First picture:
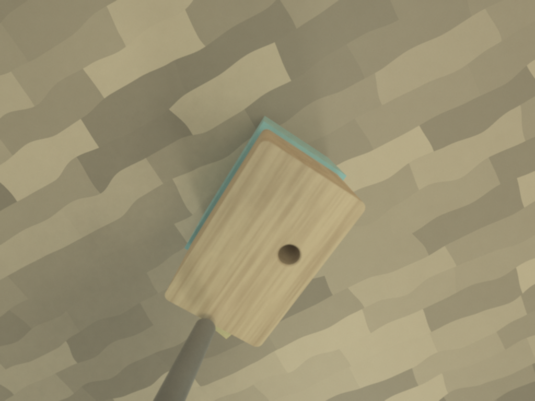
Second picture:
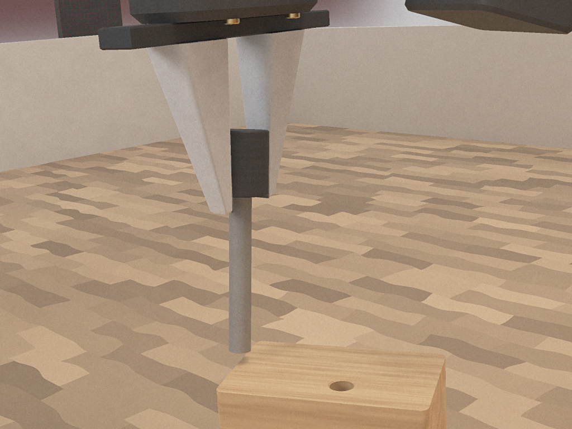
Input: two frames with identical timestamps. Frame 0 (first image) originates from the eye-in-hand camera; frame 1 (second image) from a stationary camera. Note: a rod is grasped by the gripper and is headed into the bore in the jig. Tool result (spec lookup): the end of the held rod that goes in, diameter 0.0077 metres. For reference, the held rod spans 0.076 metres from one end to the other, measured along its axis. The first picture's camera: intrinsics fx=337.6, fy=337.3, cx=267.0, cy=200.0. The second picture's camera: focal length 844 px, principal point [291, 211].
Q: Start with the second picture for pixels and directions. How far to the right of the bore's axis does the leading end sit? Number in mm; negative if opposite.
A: -33.1
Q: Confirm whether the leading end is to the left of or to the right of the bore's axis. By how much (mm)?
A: 33.1 mm left
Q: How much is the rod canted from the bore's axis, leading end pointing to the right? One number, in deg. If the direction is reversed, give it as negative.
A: -4
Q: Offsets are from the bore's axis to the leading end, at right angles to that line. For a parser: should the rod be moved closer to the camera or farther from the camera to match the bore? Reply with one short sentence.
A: It should be moved closer to the camera.
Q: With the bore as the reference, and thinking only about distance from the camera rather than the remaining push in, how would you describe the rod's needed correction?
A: Closer to the camera
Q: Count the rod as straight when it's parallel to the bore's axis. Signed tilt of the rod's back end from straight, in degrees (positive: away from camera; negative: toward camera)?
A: +7°
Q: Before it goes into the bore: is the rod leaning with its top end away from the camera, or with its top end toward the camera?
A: away
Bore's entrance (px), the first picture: [289, 255]
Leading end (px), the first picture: [205, 327]
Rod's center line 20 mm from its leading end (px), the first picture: [187, 364]
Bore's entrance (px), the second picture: [341, 385]
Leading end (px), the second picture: [239, 350]
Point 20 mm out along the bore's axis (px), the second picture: [339, 326]
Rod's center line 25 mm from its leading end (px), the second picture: [240, 279]
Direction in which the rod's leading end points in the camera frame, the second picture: [-0.01, 0.99, 0.13]
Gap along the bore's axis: 4.3 mm
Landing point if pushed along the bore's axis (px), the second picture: [240, 361]
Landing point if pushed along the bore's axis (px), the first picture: [207, 320]
